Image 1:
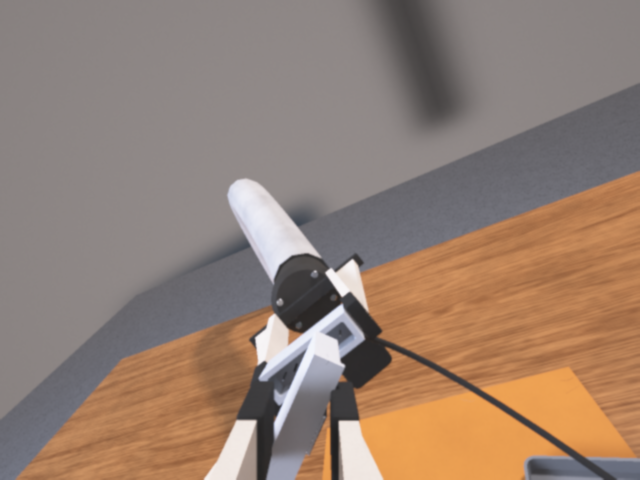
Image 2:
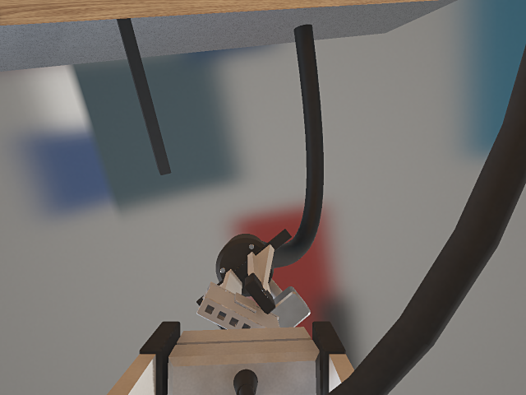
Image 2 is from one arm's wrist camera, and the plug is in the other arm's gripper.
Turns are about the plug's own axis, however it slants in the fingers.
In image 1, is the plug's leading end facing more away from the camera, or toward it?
away

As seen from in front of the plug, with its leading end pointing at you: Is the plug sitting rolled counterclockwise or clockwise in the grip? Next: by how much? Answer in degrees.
24° counterclockwise
